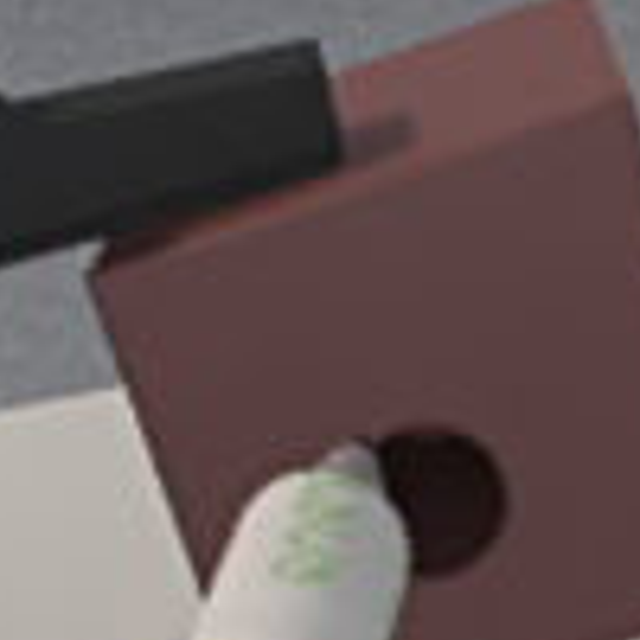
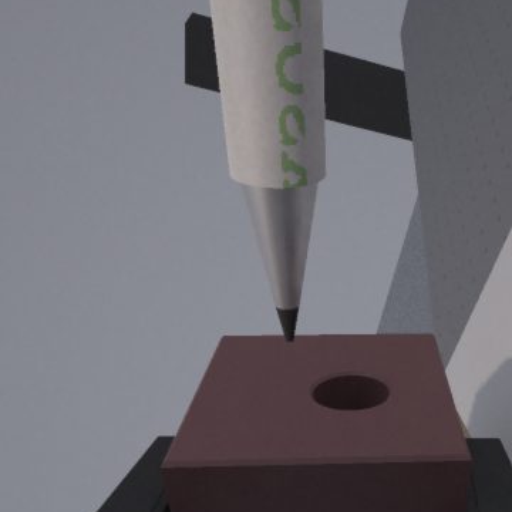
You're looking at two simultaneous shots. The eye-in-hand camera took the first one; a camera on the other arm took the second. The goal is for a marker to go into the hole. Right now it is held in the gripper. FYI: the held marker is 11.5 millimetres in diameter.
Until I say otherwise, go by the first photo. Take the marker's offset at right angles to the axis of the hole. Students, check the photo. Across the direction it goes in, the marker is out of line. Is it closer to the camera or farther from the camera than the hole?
Closer

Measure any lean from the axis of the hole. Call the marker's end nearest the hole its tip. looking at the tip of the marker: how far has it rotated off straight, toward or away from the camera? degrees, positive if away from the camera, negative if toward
-4°

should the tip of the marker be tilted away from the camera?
yes
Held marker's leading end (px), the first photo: [362, 441]
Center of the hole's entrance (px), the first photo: [427, 505]
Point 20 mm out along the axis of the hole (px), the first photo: [427, 586]
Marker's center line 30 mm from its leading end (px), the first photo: [307, 595]
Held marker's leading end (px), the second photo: [289, 340]
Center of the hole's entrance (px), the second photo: [351, 389]
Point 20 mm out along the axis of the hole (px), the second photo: [347, 263]
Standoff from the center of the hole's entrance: 9.5 mm
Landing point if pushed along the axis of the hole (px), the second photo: [294, 397]
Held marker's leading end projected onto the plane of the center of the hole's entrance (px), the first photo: [365, 408]

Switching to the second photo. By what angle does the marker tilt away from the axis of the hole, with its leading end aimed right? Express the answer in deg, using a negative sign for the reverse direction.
-1

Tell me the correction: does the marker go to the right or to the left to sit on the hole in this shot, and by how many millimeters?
To the right, 8.8 millimeters

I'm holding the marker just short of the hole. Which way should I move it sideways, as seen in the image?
Right.
